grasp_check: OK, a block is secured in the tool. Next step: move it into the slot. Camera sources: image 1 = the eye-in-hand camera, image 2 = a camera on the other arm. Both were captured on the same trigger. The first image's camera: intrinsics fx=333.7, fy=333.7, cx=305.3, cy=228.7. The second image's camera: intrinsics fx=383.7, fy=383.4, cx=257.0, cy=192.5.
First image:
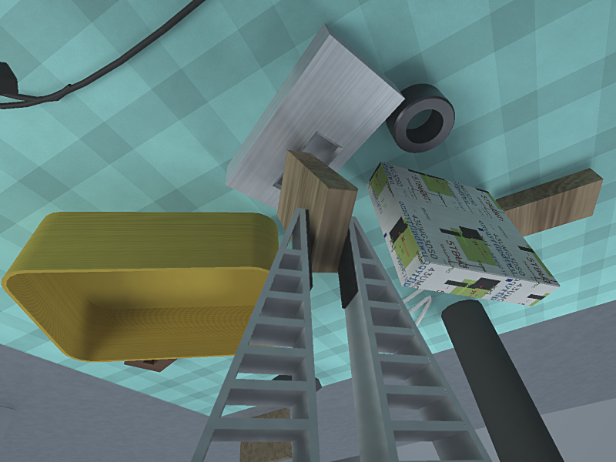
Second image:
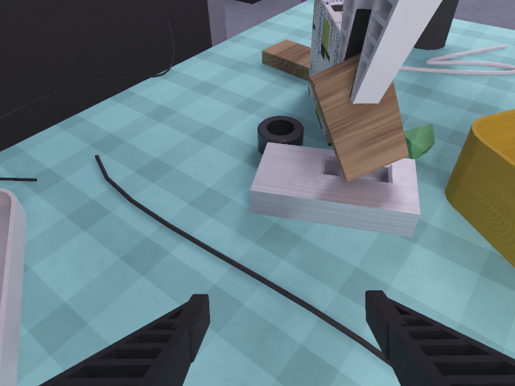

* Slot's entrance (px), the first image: [306, 167]
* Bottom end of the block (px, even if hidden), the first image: [292, 184]
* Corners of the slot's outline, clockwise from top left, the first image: [317, 135], [338, 148], [297, 195], [276, 185]
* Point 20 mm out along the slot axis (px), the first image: [309, 188]
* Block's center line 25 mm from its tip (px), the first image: [304, 198]
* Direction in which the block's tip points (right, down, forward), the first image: [-0.27, -0.41, 0.87]
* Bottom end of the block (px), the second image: [373, 163]
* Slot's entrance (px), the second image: [356, 168]
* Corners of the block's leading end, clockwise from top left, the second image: [342, 170], [398, 146], [407, 156], [348, 181]
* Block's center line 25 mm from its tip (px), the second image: [364, 132]
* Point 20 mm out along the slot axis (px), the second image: [361, 143]
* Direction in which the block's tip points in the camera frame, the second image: [0.39, 0.70, 0.59]
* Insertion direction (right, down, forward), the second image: [0.03, 0.73, 0.68]
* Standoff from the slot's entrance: 8.6 mm
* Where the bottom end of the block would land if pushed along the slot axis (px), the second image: [371, 174]
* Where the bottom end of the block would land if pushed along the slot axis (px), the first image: [292, 175]
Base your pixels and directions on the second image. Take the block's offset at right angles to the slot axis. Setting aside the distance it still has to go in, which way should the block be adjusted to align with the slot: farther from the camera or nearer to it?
Farther
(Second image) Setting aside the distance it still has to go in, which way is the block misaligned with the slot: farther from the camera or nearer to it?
Nearer
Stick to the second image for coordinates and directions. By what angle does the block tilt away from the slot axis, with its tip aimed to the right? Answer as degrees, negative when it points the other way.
21
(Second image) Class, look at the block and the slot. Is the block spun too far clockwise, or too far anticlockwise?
anticlockwise
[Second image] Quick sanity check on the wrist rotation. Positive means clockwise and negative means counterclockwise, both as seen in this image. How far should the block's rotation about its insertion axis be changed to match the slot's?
23°
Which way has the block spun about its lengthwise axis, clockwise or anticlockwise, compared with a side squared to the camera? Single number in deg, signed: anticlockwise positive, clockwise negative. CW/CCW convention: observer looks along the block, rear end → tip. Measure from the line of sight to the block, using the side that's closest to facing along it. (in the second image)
12
